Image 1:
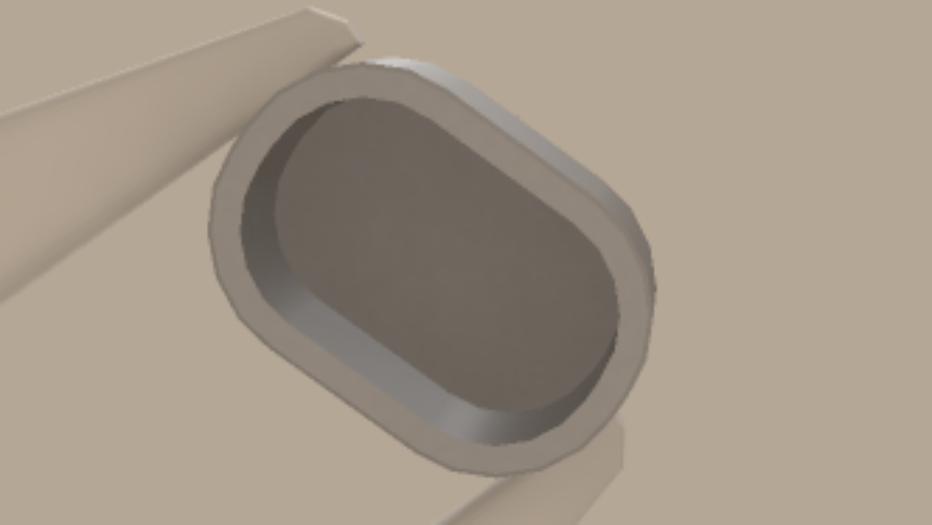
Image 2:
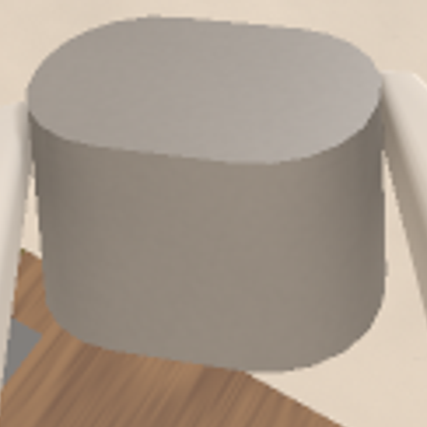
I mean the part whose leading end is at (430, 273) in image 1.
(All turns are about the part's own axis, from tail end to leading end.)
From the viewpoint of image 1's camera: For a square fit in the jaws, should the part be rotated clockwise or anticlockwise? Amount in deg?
Clockwise, 20 deg
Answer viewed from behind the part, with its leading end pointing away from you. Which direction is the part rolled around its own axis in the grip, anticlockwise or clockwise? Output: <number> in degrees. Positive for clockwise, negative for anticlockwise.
20
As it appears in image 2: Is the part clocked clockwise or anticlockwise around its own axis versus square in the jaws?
Clockwise
